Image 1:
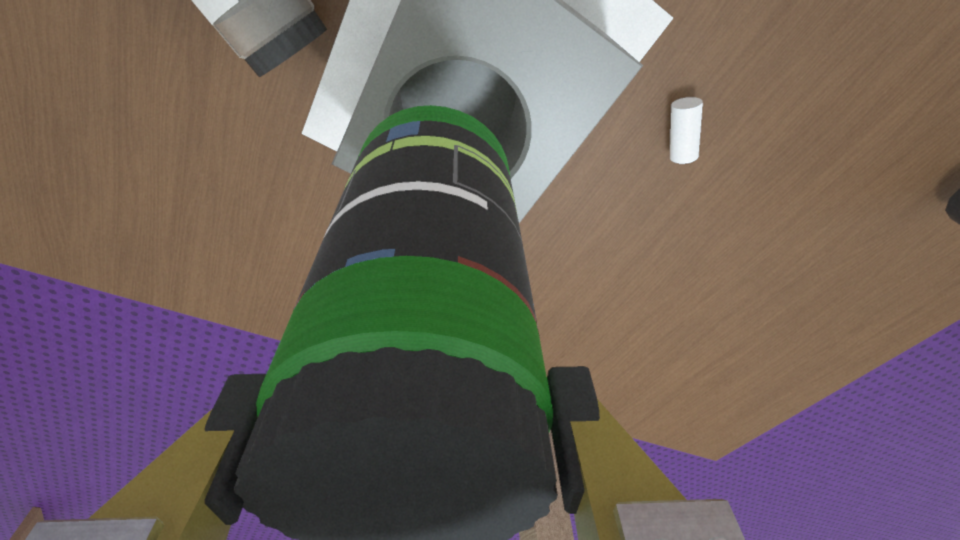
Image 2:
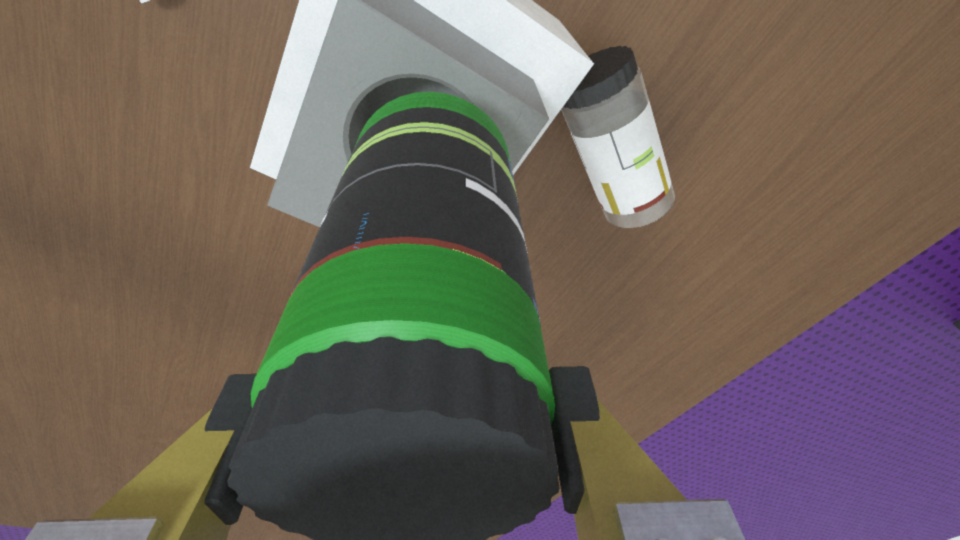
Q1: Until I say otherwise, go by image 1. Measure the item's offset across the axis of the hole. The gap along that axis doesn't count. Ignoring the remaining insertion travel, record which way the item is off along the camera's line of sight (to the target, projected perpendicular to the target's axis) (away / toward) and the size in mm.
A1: Away, 6.5 mm
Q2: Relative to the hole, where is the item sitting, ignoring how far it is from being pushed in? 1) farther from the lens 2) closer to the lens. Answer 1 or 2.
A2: 1
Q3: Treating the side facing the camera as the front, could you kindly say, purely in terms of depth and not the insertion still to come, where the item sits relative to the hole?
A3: Behind it
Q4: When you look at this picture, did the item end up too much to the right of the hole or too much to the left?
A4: left
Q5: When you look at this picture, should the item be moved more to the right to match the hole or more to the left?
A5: right
